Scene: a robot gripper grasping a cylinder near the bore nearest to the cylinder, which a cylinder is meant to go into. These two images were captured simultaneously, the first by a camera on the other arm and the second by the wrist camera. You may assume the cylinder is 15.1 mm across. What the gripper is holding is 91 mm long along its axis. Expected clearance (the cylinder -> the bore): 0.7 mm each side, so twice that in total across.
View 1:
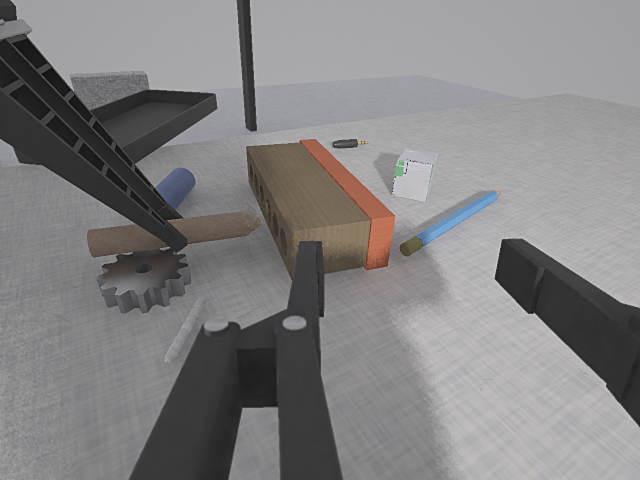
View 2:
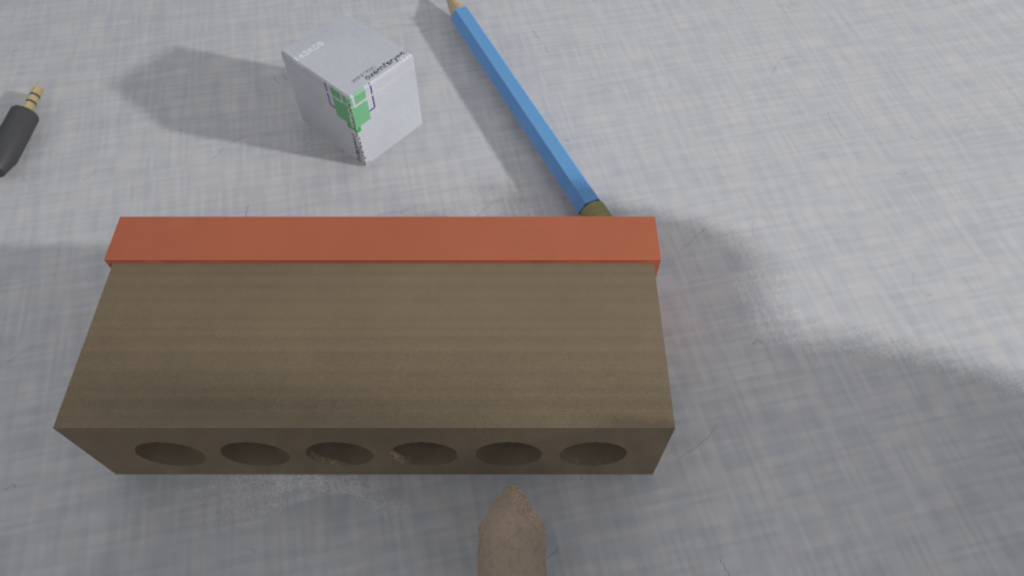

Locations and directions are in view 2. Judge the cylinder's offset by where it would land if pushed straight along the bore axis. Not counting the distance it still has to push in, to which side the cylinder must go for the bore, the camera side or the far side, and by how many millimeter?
To the far side, 4.2 mm.
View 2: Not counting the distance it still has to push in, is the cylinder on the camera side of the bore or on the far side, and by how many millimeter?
On the camera side, 4.2 mm.
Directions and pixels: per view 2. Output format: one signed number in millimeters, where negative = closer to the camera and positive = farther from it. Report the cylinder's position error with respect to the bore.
-4.2
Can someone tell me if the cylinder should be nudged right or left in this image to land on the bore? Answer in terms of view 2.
It should be nudged left.
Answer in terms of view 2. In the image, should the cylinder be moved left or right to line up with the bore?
Left
